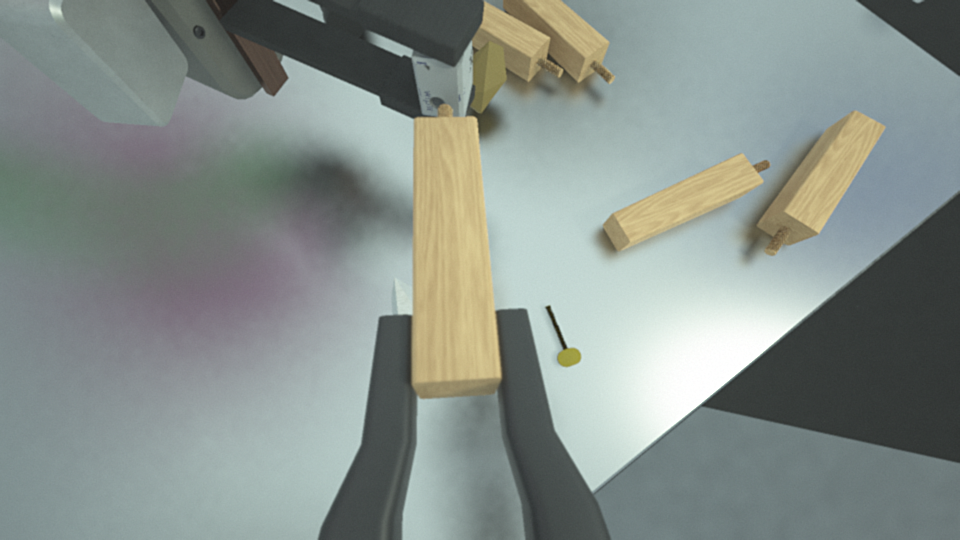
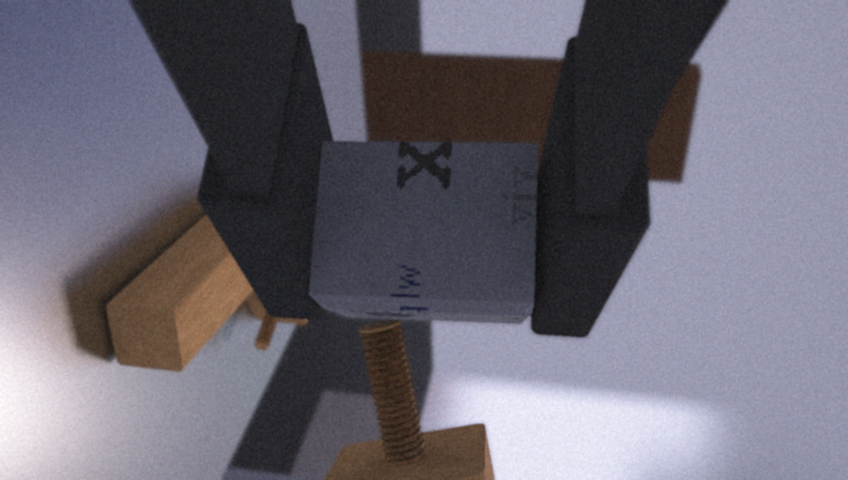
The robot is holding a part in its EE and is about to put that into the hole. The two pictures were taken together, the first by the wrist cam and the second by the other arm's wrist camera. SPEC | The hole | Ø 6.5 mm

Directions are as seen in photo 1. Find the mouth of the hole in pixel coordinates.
(437,103)

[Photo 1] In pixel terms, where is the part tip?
(444,110)

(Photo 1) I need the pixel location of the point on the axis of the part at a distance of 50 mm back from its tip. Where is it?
(449,208)

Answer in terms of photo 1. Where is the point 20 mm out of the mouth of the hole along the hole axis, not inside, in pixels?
(426,145)

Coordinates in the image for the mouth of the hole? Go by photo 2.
(390,314)

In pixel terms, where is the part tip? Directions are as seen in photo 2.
(379,324)

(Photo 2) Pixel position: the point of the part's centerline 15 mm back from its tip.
(400,430)

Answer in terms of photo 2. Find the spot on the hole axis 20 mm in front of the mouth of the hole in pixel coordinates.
(381,470)

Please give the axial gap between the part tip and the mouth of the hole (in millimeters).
1 mm

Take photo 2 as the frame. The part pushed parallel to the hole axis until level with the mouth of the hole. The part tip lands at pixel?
(380,316)

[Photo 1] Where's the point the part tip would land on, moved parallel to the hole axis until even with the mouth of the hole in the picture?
(445,107)

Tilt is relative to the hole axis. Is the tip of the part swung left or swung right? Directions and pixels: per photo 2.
It's swung left.

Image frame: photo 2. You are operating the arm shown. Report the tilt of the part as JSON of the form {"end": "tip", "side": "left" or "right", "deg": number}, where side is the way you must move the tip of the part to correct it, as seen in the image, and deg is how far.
{"end": "tip", "side": "right", "deg": 14.5}

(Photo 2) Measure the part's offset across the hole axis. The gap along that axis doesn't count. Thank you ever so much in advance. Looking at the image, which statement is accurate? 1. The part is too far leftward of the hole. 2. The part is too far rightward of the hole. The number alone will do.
1

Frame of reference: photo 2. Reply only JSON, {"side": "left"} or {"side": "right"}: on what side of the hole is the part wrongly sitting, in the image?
{"side": "left"}

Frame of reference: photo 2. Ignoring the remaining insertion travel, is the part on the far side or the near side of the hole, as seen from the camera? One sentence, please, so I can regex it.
It is on the far side.

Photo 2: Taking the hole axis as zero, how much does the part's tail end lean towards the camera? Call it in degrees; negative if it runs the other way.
-11.7

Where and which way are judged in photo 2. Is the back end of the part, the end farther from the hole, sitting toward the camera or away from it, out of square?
Away from it
